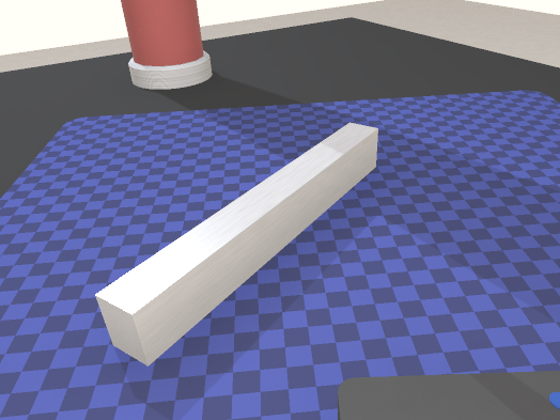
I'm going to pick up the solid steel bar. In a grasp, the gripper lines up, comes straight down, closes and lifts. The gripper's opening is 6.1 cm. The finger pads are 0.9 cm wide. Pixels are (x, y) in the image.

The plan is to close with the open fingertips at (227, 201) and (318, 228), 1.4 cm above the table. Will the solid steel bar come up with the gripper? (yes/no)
yes
